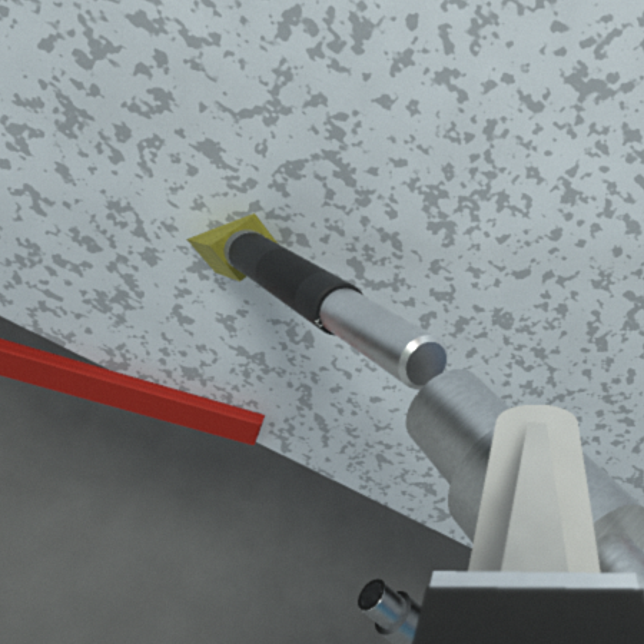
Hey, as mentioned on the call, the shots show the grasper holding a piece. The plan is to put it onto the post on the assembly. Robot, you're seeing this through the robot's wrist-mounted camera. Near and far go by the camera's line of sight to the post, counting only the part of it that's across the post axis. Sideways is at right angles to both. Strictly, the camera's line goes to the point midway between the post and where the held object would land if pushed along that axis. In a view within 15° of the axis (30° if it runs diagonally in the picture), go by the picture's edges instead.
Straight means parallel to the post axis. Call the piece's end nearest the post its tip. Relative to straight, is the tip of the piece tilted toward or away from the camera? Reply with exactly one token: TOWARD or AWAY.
TOWARD
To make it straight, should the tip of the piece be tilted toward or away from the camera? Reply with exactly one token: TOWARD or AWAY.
AWAY
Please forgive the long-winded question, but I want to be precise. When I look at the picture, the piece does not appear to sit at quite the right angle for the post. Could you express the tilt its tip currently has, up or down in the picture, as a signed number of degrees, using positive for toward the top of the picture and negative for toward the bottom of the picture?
+8.9°
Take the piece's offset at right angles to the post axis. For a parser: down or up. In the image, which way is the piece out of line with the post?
down
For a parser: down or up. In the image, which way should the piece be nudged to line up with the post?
up
